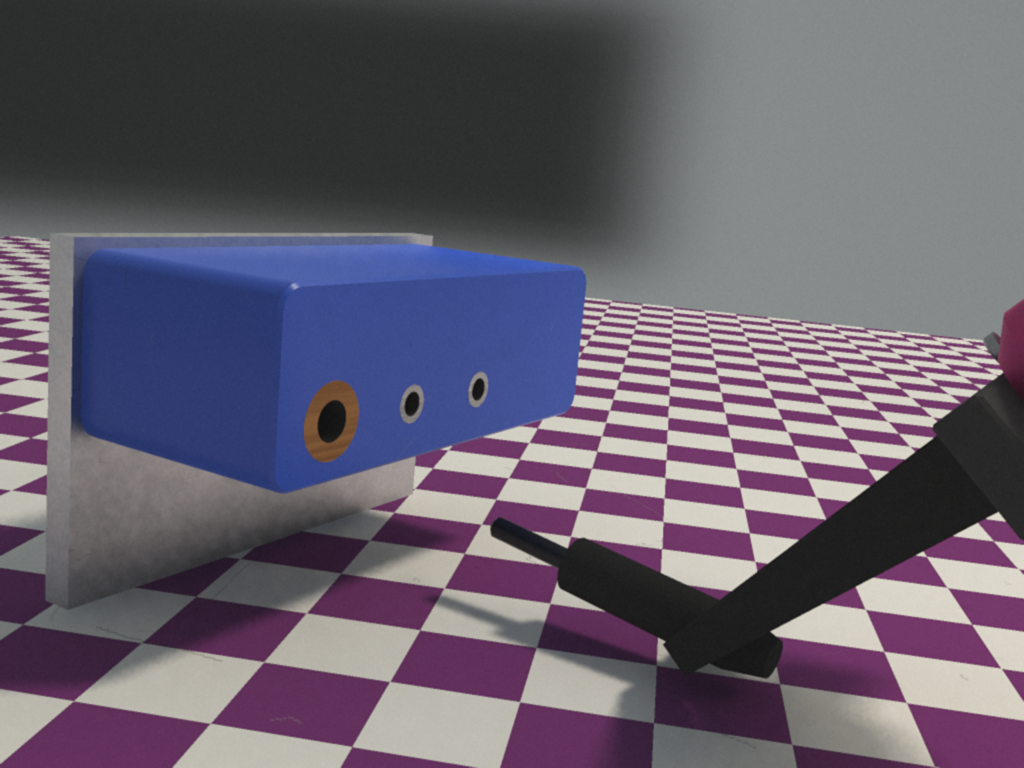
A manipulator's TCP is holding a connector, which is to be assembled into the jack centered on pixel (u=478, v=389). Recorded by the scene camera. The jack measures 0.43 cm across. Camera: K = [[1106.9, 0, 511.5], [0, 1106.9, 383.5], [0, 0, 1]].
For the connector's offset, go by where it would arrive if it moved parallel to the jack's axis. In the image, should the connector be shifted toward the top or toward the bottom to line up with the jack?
Toward the top

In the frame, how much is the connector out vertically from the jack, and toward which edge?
24 mm, toward the bottom edge

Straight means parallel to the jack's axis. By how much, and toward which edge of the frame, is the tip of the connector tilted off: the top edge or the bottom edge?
8° toward the top edge

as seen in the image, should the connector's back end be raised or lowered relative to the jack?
it should be raised.

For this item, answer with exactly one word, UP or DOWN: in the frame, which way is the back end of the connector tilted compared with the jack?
DOWN

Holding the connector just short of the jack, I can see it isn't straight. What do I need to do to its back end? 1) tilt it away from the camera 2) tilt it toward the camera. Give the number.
1

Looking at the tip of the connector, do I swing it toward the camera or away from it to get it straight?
Toward

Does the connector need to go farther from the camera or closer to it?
Closer to the camera, by 7 mm.
